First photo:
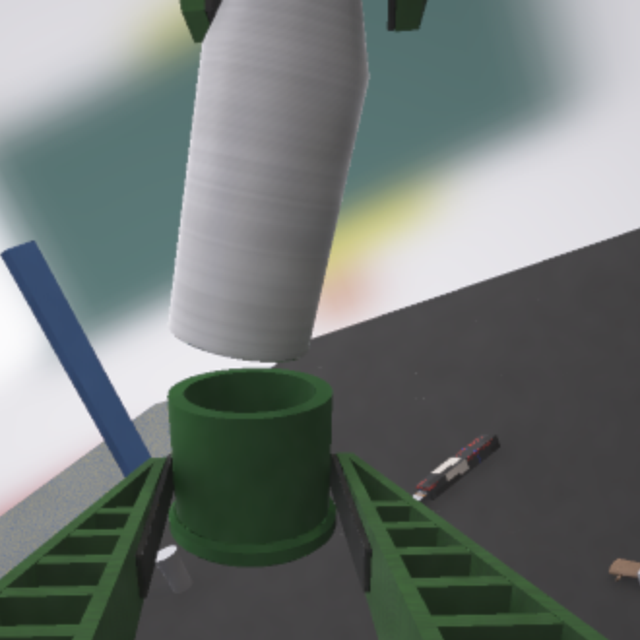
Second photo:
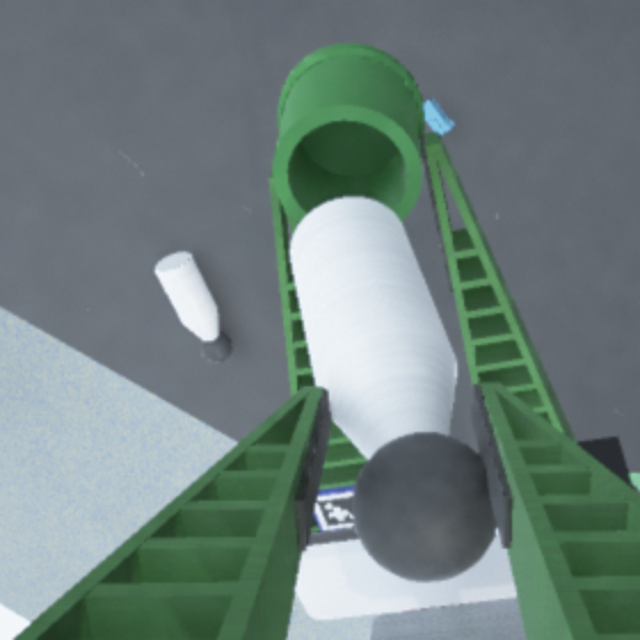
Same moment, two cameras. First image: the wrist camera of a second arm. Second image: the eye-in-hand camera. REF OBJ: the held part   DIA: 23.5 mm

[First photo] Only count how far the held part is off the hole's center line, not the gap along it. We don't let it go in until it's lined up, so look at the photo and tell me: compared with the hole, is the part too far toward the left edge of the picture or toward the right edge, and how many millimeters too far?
Toward the left edge, 1.8 mm
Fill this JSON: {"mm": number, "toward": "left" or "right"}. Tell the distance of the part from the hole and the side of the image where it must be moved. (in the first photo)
{"mm": 1.8, "toward": "right"}
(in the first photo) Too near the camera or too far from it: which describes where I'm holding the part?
Too near the camera.
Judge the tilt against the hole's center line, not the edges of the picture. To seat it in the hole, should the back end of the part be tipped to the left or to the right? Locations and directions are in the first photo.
left
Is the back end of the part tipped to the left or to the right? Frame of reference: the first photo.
right
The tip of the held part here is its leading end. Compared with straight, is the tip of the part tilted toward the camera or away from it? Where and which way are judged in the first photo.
The tip is tilted 2.5° away from the camera.
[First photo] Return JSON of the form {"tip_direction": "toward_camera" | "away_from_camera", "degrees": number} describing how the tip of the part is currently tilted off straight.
{"tip_direction": "away_from_camera", "degrees": 2.5}
